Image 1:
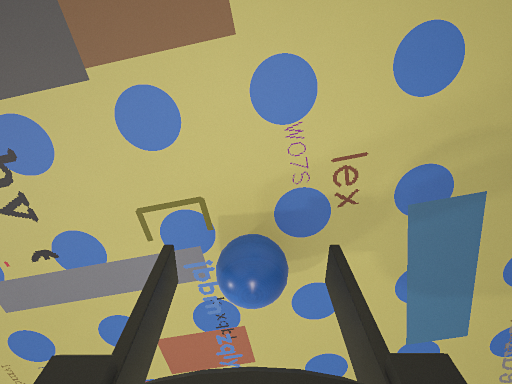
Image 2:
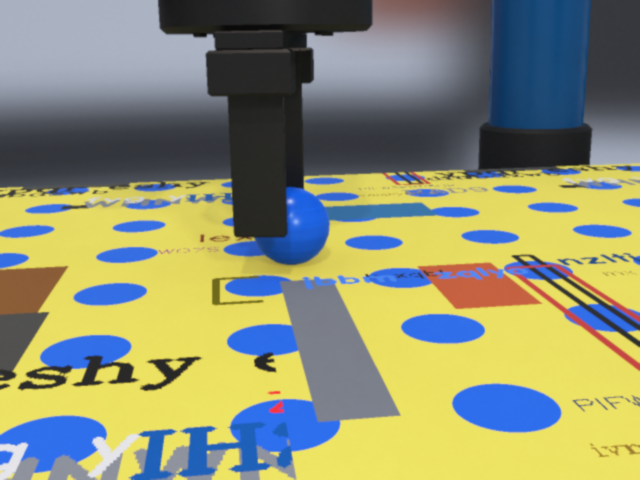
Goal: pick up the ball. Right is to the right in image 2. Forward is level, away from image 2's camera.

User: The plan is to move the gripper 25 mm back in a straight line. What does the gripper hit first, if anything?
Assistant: The ball
